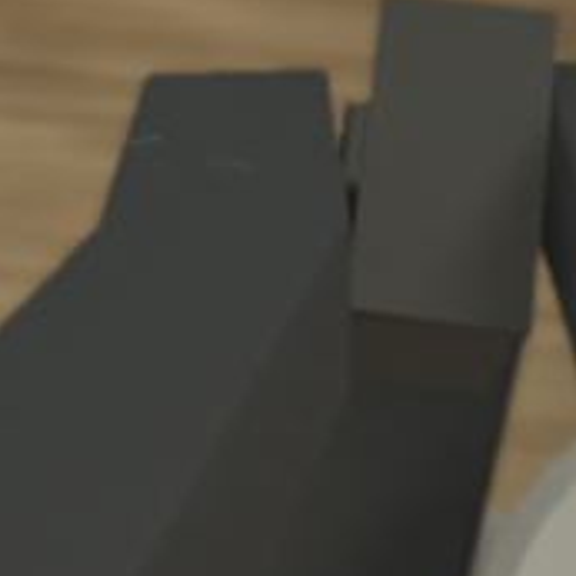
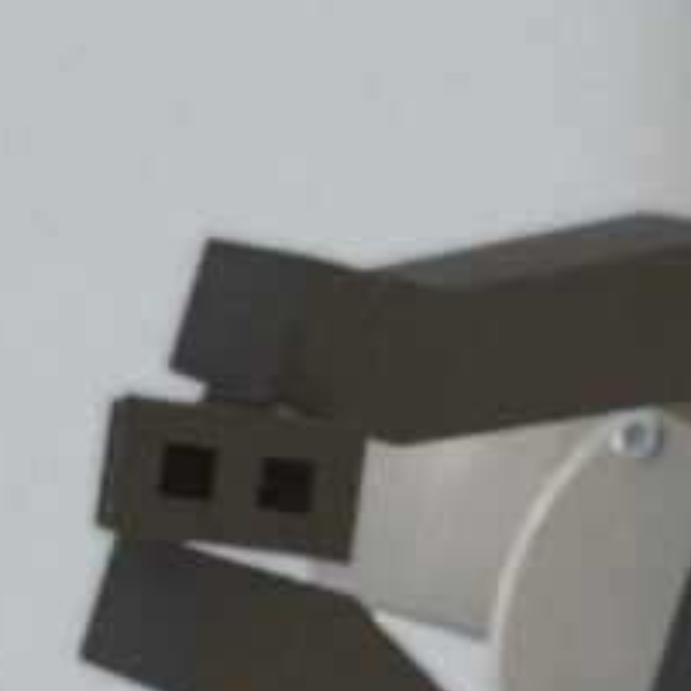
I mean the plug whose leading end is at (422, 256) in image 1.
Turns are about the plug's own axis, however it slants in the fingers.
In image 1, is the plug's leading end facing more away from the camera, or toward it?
away

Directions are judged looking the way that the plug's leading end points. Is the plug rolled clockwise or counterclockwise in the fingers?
clockwise
